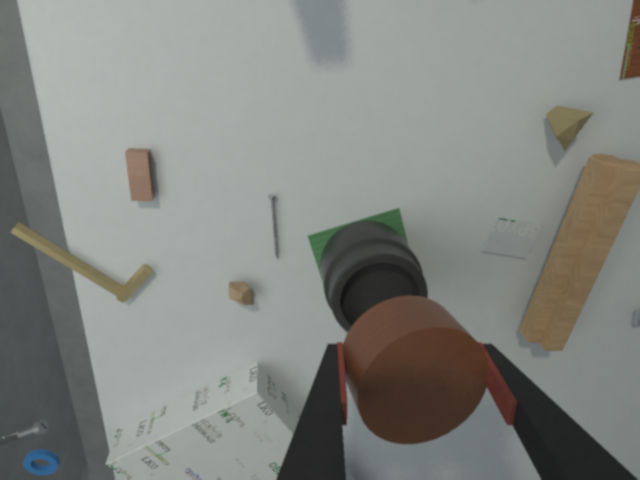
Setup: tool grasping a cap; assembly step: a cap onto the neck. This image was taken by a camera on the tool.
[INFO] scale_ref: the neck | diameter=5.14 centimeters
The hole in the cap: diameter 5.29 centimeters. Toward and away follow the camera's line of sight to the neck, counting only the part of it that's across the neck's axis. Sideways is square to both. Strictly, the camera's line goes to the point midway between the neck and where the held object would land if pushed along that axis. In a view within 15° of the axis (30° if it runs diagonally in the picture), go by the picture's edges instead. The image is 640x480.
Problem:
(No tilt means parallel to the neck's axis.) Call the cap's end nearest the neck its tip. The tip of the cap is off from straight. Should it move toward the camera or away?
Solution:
away
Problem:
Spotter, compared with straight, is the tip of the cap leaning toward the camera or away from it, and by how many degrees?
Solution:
Toward the camera, 3°
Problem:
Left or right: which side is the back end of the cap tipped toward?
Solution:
Right
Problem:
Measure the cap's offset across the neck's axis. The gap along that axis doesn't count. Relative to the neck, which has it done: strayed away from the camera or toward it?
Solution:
away
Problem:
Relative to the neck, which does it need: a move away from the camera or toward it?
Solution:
toward
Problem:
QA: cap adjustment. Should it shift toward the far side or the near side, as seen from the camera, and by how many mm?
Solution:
Near side, 9.3 mm
